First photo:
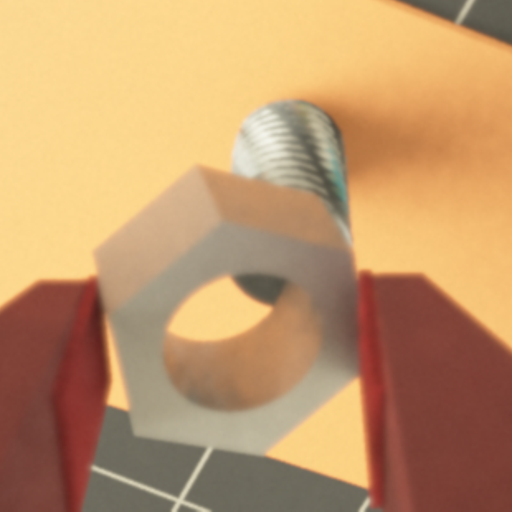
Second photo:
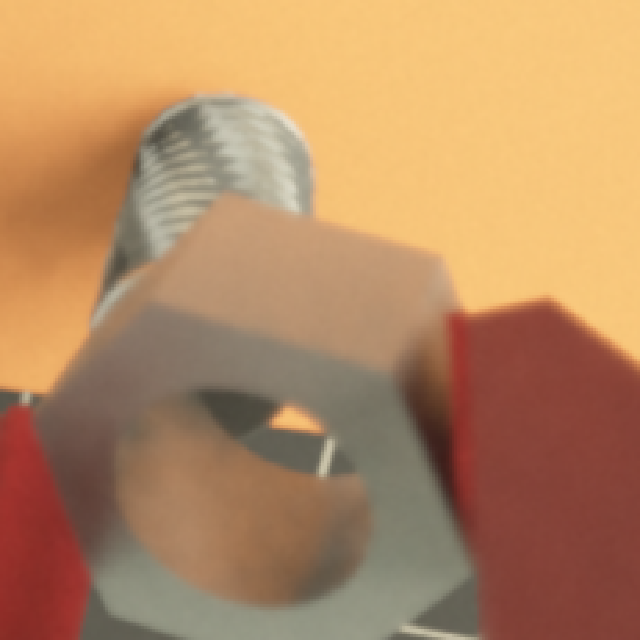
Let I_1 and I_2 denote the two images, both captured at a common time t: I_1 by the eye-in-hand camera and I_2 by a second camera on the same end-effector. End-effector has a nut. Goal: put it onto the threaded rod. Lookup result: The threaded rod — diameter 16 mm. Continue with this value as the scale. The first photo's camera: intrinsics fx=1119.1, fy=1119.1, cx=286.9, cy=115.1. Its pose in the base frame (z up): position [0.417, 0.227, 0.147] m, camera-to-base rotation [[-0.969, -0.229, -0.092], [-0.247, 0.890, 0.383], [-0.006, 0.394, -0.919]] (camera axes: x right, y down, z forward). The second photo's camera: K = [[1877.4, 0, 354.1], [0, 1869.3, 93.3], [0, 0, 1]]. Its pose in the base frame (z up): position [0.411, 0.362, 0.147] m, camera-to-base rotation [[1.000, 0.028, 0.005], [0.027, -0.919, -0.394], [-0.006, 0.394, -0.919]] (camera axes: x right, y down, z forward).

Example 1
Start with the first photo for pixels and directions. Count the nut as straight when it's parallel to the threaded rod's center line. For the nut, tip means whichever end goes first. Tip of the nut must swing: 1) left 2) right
2

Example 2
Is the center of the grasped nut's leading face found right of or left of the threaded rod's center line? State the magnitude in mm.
8.1 mm left

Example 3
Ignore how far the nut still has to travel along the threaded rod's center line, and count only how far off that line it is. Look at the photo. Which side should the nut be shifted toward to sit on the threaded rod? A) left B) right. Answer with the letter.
B

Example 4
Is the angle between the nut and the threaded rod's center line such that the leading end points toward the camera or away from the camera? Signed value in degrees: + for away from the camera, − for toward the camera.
1.3

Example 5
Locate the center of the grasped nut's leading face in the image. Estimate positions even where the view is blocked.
(216, 277)

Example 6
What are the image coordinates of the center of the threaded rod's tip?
(288, 256)

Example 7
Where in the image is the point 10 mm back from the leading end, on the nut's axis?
(236, 325)

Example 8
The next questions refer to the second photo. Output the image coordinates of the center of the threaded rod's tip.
(195, 358)

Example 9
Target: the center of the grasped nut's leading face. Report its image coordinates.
(305, 376)

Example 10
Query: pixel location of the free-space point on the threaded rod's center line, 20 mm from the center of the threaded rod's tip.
(167, 530)

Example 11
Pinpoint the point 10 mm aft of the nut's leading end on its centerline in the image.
(259, 465)

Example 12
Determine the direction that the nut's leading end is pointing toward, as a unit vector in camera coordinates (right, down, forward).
[0.27, -0.44, 0.86]

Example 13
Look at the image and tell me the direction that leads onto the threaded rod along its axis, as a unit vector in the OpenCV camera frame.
[0.01, -0.39, 0.92]

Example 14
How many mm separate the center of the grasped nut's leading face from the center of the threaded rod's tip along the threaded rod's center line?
5.0 mm

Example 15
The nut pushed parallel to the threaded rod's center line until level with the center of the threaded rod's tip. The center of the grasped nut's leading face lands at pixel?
(307, 338)

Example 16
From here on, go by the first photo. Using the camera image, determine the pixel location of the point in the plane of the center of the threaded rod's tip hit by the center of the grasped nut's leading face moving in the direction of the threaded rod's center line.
(219, 255)

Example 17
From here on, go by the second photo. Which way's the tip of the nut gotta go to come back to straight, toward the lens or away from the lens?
Away

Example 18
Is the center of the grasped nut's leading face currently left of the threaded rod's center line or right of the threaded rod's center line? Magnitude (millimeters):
7.7 mm right

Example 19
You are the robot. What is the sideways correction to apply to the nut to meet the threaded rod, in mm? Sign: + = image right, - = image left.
-7.7 mm
